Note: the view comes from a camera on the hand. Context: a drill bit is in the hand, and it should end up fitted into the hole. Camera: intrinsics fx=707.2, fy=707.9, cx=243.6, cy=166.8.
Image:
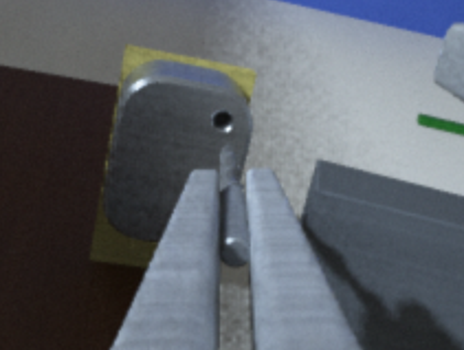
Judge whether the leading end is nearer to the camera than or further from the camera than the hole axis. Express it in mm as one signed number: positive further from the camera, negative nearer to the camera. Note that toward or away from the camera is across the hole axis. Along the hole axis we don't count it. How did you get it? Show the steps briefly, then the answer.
Leading end at [230, 153], hole at [222, 120]
Gap along the axis ≈ 20.2 mm
Pushed straight in, it lands at [221, 123]
Its miss has a component of 2.4 px further from the camera
Scale that way ≈ 3.96 px/mm
Offset = 2.4 / 3.96 = 0.6 mm
=> 0.6

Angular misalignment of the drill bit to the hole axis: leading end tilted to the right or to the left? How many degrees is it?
3° right

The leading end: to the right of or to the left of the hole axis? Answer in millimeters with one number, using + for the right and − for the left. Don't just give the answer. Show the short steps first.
Leading end at [230, 153], hole at [222, 120]
Gap along the axis ≈ 20.2 mm
Pushed straight in, it lands at [221, 123]
Its miss has a component of 1.3 px to the left
Scale that way ≈ 4.18 px/mm
Offset = 1.3 / 4.18 = 0.3 mm
=> -0.3

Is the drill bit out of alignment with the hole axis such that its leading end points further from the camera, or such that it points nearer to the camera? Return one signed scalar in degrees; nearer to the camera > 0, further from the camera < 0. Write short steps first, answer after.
Leading end at [230, 153]
50 mm back along its center line: [234, 232]
If it were straight, that would be at [263, 274]
The difference has a component of 45.9 px nearer to the camera
At about 5.96 px/mm, that's 45.9 / 5.96 = 7.7 mm
Its back end leans asin(7.7 / 50) = 9° that way, so its leading end points further from the camera
=> -9
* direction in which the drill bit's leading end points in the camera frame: [-0.03, -0.25, 0.97]
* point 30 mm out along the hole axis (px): [235, 168]
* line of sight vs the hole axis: 19°
